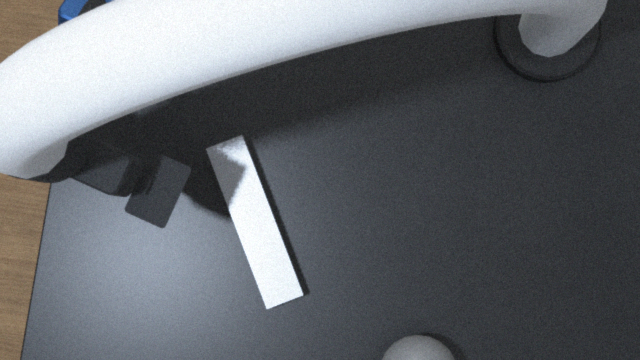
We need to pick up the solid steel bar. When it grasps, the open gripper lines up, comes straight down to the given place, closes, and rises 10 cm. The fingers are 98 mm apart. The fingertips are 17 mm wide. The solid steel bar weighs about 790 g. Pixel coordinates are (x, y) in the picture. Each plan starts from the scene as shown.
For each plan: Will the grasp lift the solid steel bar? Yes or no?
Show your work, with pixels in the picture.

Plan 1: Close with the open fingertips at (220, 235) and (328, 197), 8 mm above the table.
Way in: clear.
The fingers overlap it by 14 mm from their tips.
Width at the pads: 32 mm
Once gripped, the pads press on it head-on.
Weight: about 790 g
Center of mass: (255, 221), 1 mm horizontally from the middle of where it's gripped
The pads can hold that.
Answer: Yes

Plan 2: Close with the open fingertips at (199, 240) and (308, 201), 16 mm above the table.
Way in: clear.
The fingers overlap it by 5 mm from their tips.
Width at the pads: 32 mm
Once gripped, the pads press on it head-on.
Weight: about 790 g
Center of mass: (255, 221), 1 mm horizontally from the middle of where it's gripped
The pads can hold that.
Answer: Yes

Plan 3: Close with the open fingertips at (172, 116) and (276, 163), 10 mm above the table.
Way in: clear.
The fingers overlap it by 11 mm from their tips.
They meet a corner or a slope.
That's too steep for friction to hold.
Answer: No

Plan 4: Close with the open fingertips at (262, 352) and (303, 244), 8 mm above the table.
Way in: clear.
The fingers overlap it by 14 mm from their tips.
They meet a corner or a slope.
That's too steep for friction to hold.
Answer: No

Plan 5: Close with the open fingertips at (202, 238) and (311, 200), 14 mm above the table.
Way in: clear.
The fingers overlap it by 8 mm from their tips.
Width at the pads: 32 mm
Once gripped, the pads press on it head-on.
Weight: about 790 g
Center of mass: (255, 221), 1 mm horizontally from the middle of where it's gripped
The pads can hold that.
Answer: Yes

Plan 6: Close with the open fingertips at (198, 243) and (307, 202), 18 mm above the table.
Way in: clear.
The fingers overlap it by 4 mm from their tips.
Width at the pads: 32 mm
Once gripped, the pads press on it head-on.
Weight: about 790 g
Center of mass: (255, 221), 1 mm horizontally from the middle of where it's gripped
The pads can hold that.
Answer: Yes

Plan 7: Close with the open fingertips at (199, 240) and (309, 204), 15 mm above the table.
Way in: clear.
The fingers overlap it by 7 mm from their tips.
Width at the pads: 32 mm
Once gripped, the pads press on it head-on.
Weight: about 790 g
Center of mass: (255, 221), 1 mm horizontally from the middle of where it's gripped
The pads can hold that.
Answer: Yes

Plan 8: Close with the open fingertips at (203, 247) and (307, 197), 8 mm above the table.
Way in: clear.
The fingers overlap it by 13 mm from their tips.
Width at the pads: 33 mm
Once gripped, the pads press on it about 5° from head-on.
Weight: about 790 g
Center of mass: (255, 221), 1 mm horizontally from the middle of where it's gripped
The pads can hold that.
Answer: Yes
